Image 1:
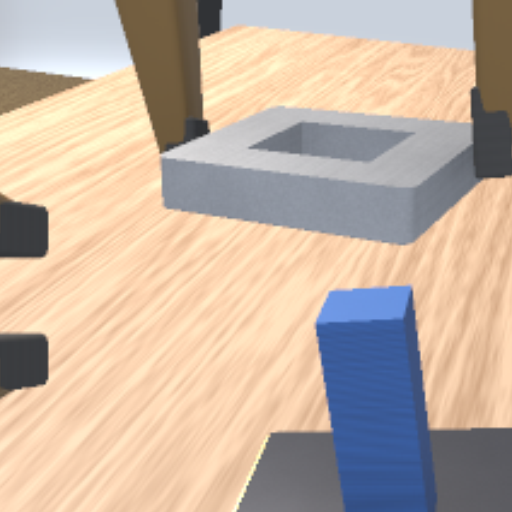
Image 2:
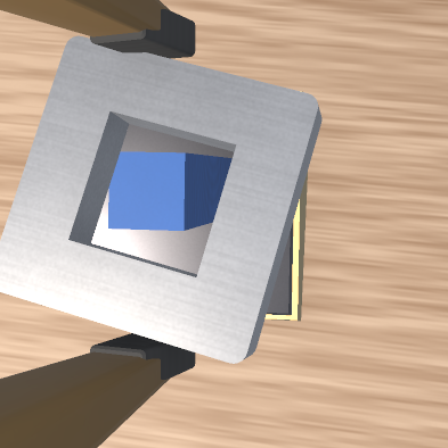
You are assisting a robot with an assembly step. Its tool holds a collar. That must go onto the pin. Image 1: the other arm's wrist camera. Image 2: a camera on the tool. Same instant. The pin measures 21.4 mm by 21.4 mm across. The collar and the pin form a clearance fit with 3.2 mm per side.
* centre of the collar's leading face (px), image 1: [331, 189]
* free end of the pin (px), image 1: [364, 303]
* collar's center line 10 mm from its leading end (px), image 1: [332, 145]
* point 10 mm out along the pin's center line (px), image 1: [359, 266]
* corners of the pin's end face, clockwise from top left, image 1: [329, 290], [411, 285], [403, 318], [314, 323]
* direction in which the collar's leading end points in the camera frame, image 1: [0.03, 0.92, 0.39]
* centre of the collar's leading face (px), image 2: [168, 199]
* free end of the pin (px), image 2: [146, 191]
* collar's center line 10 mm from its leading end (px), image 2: [154, 193]
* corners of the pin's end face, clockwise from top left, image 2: [109, 151], [185, 152], [183, 231], [108, 228]
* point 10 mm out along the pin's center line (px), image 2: [133, 192]
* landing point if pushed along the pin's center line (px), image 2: [208, 194]
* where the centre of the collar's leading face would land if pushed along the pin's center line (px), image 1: [352, 332]
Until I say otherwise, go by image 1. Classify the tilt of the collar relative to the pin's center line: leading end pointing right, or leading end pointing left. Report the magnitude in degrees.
9.2° left
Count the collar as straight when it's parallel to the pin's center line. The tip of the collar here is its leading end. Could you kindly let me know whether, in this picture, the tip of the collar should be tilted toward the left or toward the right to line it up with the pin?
The tip should be tilted toward the right.
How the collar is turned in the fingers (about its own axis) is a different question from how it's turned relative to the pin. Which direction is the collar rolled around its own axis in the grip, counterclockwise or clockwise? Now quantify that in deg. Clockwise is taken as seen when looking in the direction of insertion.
15.3° clockwise
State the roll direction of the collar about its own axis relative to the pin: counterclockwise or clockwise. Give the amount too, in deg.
13.9° clockwise
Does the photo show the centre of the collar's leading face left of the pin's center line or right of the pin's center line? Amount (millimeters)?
4 mm left
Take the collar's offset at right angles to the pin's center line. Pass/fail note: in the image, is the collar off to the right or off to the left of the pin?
Off to the left
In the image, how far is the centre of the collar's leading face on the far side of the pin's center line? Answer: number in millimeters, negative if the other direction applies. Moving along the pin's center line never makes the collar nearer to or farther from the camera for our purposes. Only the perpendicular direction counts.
-17
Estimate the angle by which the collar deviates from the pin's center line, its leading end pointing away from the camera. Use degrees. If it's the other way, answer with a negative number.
1.9
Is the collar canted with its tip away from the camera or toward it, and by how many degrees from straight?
Tip away from the camera, 1.9°
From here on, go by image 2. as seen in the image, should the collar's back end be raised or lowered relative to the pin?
it should be lowered.
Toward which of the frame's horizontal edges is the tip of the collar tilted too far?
Toward the bottom edge
